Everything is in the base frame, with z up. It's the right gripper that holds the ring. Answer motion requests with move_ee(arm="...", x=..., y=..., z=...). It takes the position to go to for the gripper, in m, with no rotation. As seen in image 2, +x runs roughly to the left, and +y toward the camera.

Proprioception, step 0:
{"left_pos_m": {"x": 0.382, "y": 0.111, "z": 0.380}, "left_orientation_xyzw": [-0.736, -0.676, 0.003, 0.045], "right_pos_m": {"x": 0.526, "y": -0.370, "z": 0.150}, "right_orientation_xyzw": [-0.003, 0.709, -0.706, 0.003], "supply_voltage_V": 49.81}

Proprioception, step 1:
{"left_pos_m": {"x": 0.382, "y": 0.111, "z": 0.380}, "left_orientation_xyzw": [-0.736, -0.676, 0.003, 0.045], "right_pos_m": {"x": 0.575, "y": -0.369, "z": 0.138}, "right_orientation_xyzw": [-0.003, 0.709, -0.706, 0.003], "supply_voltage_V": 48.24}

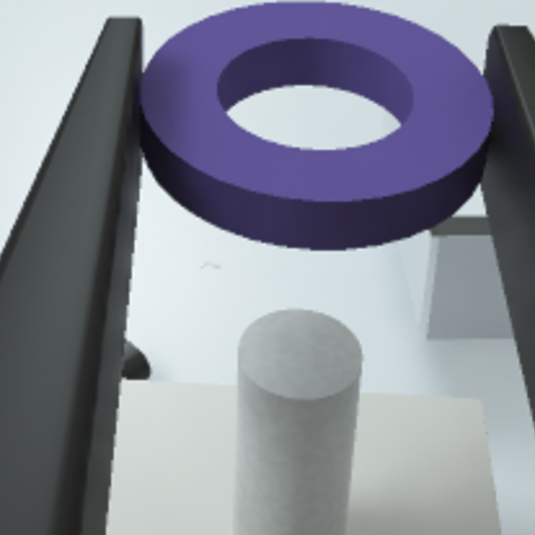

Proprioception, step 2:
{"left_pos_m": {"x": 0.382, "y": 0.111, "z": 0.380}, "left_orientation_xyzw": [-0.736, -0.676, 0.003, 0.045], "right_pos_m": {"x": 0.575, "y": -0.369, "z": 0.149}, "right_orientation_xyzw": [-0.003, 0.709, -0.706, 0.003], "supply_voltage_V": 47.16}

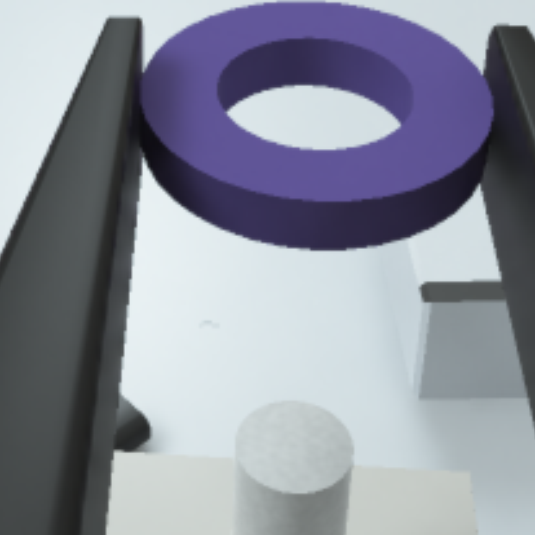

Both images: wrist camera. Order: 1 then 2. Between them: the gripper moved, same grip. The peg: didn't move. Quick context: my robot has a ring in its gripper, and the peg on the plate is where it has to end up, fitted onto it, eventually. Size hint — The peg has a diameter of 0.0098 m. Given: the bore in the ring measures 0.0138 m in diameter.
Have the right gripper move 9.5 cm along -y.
move_ee(arm="right", x=0.575, y=-0.464, z=0.149)
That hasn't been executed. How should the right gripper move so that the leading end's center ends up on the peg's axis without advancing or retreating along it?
move_ee(arm="right", x=0.575, y=-0.367, z=0.149)
